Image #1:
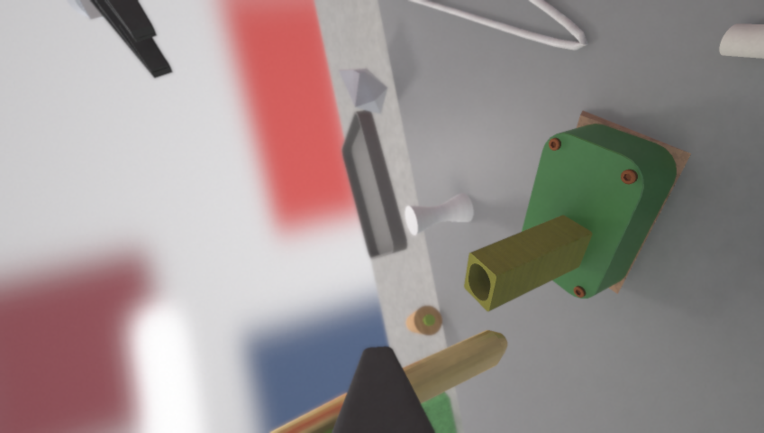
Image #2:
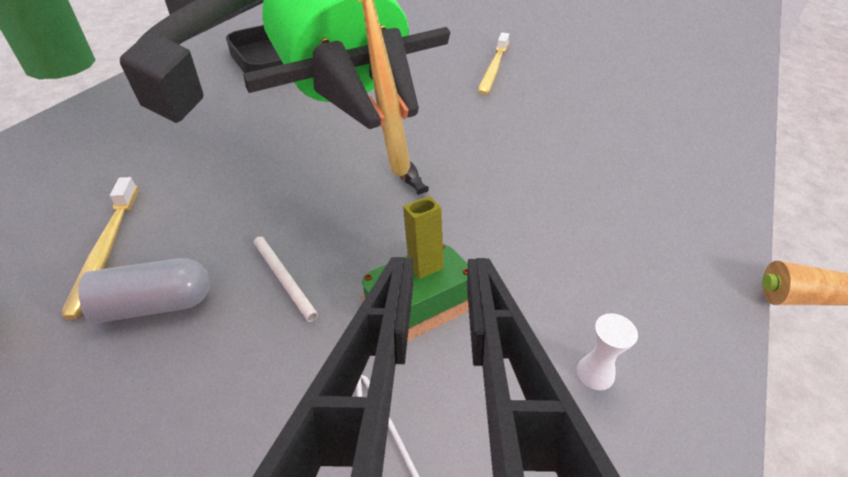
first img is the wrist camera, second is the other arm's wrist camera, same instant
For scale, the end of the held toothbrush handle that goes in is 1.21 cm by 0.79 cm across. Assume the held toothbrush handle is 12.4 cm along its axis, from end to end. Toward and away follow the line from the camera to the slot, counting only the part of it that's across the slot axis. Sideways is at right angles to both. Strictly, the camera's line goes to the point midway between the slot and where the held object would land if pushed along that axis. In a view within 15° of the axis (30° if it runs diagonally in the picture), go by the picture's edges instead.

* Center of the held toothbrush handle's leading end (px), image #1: (500, 343)
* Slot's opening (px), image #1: (478, 282)
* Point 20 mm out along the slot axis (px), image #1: (431, 303)
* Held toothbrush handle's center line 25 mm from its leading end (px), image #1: (431, 376)
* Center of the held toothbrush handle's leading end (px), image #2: (401, 173)
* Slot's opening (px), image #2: (422, 206)
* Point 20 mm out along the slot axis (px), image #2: (420, 176)
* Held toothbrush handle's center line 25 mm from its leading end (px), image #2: (394, 136)
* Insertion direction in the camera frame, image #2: [0.05, 0.78, 0.62]
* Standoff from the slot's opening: 11 mm
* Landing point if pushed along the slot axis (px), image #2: (403, 188)
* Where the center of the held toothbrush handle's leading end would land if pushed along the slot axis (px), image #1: (527, 328)
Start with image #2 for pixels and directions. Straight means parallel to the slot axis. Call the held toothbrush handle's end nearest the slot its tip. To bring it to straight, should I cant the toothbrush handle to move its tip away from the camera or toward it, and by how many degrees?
Tip toward the camera, 2°
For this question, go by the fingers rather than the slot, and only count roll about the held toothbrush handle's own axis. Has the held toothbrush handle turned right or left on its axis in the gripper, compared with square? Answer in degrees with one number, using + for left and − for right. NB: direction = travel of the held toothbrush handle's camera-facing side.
0
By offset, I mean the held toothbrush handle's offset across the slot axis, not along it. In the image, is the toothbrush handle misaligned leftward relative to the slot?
Yes
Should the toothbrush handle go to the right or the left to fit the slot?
It should go to the right.
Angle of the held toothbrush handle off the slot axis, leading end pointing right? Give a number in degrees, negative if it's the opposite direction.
5
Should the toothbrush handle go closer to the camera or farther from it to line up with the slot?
Closer
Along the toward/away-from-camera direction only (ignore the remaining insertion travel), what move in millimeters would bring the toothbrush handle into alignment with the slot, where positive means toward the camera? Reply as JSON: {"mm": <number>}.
{"mm": 20}
